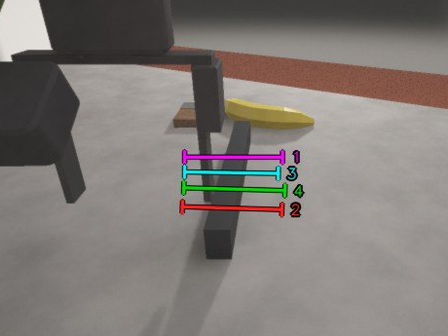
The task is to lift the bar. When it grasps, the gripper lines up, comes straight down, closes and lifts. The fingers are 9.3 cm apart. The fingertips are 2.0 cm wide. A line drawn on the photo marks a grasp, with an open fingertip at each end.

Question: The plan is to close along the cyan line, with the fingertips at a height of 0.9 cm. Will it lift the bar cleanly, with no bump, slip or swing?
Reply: Yes
